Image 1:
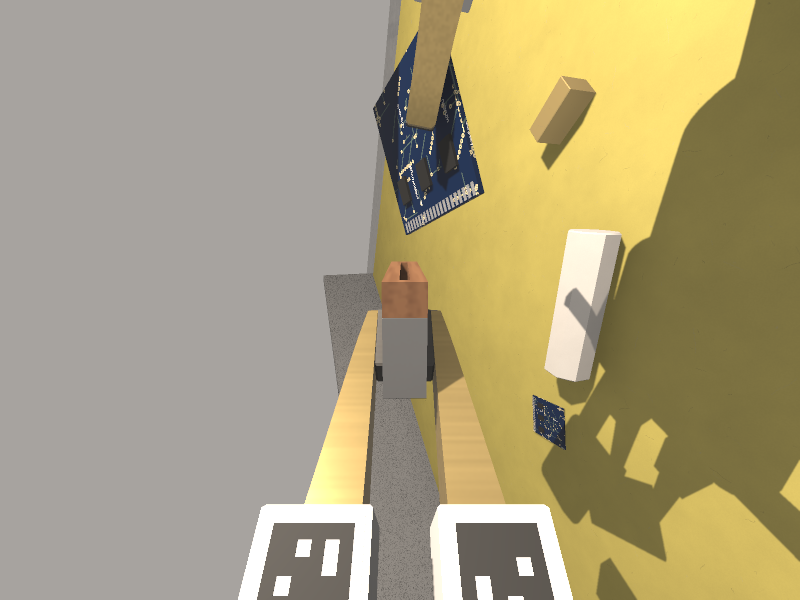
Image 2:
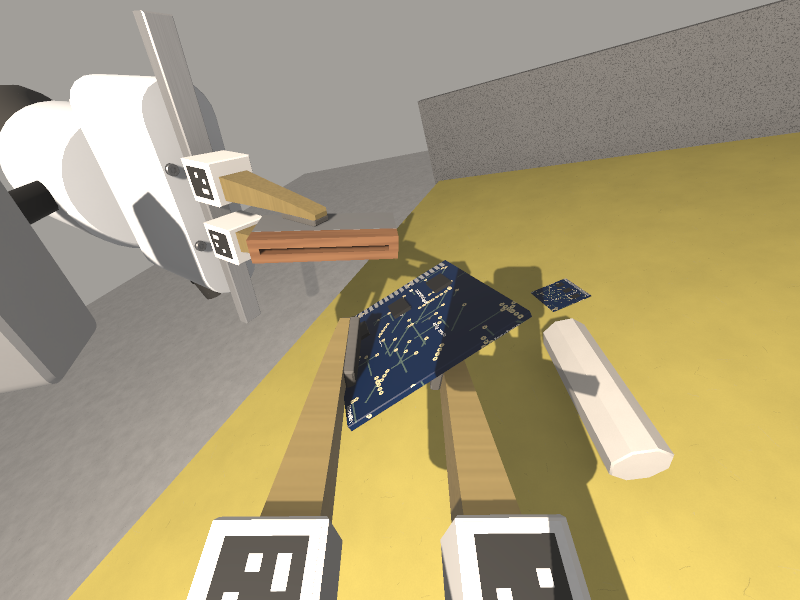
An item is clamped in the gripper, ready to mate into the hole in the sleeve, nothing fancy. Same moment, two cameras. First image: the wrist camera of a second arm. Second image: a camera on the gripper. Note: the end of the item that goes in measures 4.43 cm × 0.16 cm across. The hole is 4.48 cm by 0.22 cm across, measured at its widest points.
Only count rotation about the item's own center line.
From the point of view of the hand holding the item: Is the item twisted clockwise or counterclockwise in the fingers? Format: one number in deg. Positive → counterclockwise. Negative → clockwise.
30

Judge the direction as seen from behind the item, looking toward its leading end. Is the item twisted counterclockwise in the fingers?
Yes

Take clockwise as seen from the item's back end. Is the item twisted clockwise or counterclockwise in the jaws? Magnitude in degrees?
30 degrees counterclockwise

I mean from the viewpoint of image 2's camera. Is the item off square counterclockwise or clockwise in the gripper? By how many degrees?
30 degrees counterclockwise
